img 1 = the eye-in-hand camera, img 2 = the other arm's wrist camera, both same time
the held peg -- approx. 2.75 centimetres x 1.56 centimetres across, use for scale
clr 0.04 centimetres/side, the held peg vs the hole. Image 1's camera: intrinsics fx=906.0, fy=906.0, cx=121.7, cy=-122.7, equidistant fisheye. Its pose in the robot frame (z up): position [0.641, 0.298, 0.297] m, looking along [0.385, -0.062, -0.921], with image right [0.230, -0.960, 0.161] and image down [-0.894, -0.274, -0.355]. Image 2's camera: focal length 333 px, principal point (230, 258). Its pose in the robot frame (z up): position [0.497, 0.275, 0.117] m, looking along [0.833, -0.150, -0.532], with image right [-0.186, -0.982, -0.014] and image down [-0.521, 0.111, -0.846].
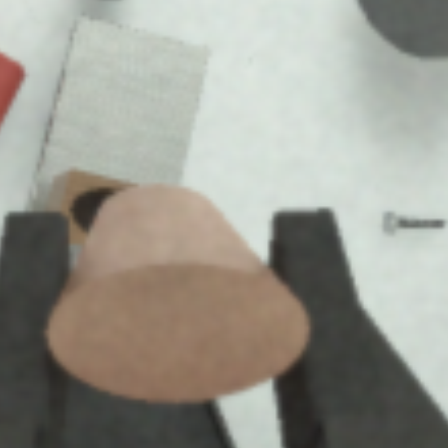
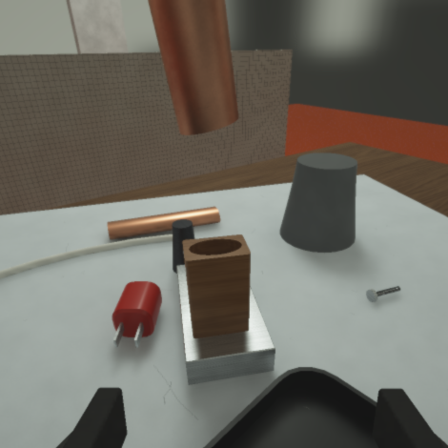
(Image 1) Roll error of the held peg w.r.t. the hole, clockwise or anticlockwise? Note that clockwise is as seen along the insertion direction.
Anticlockwise

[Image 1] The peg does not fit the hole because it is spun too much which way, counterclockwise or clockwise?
counterclockwise

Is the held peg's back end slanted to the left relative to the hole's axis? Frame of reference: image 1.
Yes

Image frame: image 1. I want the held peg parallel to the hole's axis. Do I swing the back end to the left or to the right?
Right

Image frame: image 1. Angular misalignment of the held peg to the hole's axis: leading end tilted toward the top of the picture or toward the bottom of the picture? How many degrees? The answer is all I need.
Up, 6 degrees

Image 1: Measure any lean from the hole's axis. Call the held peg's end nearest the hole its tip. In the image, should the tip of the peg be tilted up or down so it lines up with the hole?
down
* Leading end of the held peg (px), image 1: (158, 217)
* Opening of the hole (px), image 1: (117, 216)
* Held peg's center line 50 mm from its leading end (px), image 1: (163, 248)
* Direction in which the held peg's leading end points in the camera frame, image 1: [0.02, 0.26, 0.97]
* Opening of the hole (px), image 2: (215, 246)
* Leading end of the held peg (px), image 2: (209, 124)
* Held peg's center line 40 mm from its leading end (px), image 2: (189, 11)
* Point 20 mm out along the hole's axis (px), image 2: (214, 212)
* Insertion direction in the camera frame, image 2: [0.01, 0.85, 0.53]
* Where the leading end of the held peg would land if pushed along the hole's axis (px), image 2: (215, 246)
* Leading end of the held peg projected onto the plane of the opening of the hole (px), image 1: (116, 216)
